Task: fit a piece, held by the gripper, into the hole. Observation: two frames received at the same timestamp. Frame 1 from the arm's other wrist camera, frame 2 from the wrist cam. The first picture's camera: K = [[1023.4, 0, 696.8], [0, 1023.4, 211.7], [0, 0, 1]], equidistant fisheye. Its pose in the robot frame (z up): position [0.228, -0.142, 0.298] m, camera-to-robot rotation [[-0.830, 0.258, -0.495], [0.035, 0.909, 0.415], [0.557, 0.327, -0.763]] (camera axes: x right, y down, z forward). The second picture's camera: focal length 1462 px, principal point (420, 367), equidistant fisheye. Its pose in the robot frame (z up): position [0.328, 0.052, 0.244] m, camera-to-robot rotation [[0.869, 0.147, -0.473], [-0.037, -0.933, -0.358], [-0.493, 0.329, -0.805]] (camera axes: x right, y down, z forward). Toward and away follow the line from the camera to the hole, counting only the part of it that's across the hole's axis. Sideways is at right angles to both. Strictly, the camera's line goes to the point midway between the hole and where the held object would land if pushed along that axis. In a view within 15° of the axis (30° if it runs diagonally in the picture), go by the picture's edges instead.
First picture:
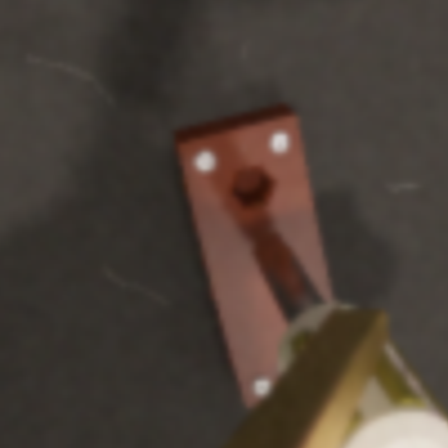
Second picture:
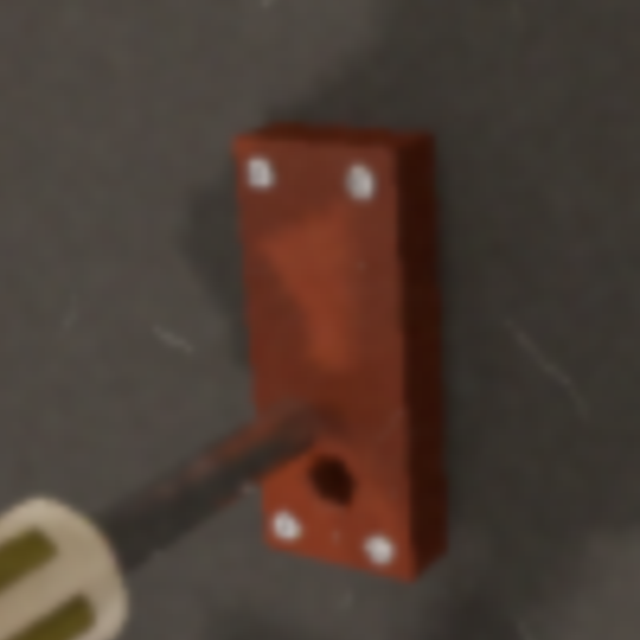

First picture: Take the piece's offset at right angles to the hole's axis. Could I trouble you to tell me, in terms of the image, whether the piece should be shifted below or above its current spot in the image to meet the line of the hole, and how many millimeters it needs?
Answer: Above, 13.8 mm
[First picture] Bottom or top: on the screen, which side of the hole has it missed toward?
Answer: bottom
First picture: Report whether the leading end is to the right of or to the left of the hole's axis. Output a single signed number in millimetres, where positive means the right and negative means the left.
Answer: 0.8
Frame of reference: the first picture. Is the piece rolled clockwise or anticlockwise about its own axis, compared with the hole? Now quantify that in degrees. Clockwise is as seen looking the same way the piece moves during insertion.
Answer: Unclear from this view: somewhere between 19.0 degrees clockwise and 10.0 degrees anticlockwise. I'd look again from closer, or from another side.
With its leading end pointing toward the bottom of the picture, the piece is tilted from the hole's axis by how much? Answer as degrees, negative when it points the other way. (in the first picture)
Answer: 0.0
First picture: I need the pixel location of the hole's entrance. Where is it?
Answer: (252, 188)
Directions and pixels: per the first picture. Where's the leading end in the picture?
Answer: (269, 247)
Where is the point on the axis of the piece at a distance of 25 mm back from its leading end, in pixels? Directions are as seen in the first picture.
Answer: (291, 288)
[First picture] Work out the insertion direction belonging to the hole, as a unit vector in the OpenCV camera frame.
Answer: [-0.56, -0.33, 0.76]
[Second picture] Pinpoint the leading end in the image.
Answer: (302, 420)
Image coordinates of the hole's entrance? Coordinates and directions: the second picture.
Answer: (328, 482)
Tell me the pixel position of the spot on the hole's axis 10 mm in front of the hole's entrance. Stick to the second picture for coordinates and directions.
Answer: (295, 506)
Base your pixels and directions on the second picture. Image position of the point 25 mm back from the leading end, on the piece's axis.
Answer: (209, 480)
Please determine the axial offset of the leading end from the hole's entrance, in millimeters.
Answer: 6.0
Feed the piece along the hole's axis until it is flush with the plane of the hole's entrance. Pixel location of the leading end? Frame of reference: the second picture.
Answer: (322, 407)
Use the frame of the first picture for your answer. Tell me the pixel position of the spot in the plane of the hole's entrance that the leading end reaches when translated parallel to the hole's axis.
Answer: (264, 239)
